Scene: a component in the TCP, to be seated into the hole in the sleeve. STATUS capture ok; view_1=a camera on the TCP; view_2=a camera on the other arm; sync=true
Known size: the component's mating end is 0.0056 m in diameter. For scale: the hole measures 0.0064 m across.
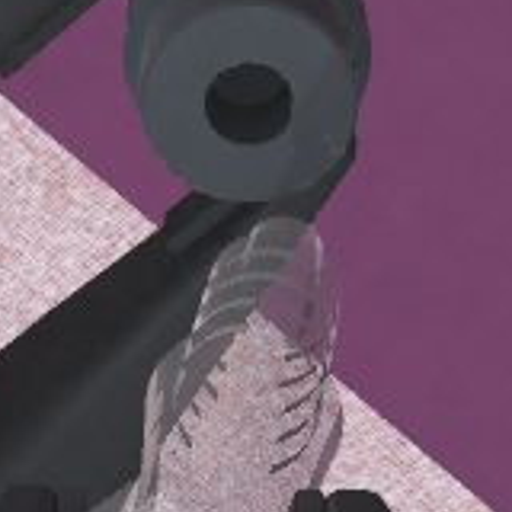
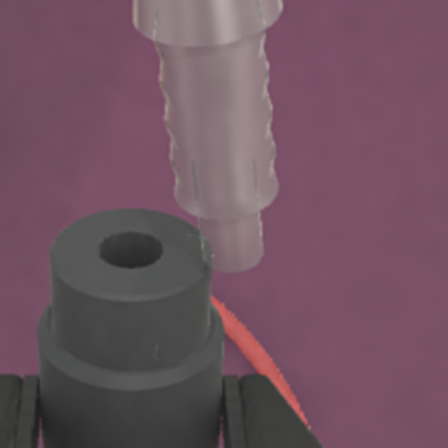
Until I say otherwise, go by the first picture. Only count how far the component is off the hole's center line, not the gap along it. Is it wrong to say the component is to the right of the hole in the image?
No
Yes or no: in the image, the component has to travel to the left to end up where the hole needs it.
Yes
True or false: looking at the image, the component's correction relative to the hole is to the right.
False
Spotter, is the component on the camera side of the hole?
No
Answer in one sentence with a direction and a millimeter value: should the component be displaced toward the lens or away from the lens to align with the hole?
It should be displaced 10.5 mm toward the lens.
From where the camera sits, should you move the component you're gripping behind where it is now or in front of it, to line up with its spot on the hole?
In front
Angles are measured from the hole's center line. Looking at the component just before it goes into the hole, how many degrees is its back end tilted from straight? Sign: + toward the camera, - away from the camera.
+3°
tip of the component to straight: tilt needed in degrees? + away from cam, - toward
-3°
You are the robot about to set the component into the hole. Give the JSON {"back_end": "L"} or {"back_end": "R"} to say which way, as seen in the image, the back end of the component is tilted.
{"back_end": "L"}
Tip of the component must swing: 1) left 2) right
1
